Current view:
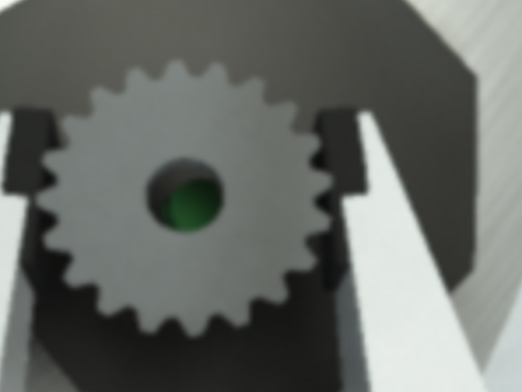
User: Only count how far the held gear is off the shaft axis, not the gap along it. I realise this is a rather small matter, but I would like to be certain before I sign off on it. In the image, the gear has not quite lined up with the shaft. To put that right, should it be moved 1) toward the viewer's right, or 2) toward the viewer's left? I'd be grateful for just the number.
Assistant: 1
